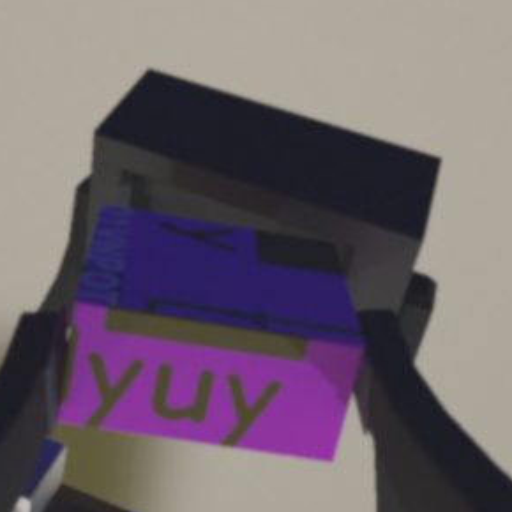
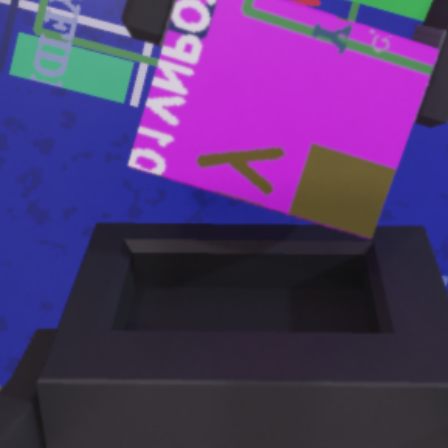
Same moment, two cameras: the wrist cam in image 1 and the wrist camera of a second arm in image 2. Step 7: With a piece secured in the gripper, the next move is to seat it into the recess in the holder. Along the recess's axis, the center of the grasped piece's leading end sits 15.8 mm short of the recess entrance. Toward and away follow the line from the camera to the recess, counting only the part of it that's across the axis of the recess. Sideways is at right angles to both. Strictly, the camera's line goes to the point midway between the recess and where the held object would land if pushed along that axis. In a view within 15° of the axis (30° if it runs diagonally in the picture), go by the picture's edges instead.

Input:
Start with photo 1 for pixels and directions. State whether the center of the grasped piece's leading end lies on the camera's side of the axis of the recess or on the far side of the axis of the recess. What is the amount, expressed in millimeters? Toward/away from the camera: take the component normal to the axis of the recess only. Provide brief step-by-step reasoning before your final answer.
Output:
Photo 1: leading end at (208, 273), recess at (225, 256)
Photo 2: leading end at (249, 189), recess at (247, 282)
Let g be the gap along the axis, d the offset away from photo 1's camera, and s the offset to the right in photo 1
s ≈ -1.6 mm
In photo 1 it looks 4.6 mm out along the axis: 0.7 g + 0.72 d = 4.6
In photo 2 it looks 18.1 mm out along the axis: 0.81 g - 0.58 d - 0.14 s = 18.1
Solving: g = 15.7 mm, d = -8.9 mm
=> camera's side, 8.9 mm

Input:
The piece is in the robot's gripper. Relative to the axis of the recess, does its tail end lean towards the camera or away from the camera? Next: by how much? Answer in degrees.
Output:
towards, 20°

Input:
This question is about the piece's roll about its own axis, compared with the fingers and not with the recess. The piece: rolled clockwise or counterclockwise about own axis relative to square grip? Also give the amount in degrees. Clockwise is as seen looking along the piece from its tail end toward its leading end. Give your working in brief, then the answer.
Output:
Across its leading end, its midline runs from (93, 254) to (321, 291)
Square in the fingers, that would run from (92, 274) to (323, 273)
So it's rolled about 11° clockwise
=> clockwise, 11°

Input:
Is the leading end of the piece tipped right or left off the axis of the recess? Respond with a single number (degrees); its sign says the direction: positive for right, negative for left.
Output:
-13
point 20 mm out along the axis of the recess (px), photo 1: (194, 318)
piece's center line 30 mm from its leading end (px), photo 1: (208, 360)
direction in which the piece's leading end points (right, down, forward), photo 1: [-0.01, -0.31, 0.95]
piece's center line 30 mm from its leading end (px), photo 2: (296, 44)
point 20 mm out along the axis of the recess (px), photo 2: (247, 193)
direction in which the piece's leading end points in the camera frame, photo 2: [-0.30, 0.94, 0.16]
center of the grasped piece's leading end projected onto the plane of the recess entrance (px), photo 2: (249, 255)
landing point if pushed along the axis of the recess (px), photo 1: (232, 227)

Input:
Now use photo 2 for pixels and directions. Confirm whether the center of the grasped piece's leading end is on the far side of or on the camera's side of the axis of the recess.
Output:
far side

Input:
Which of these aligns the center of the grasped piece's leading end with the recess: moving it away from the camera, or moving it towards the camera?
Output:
towards
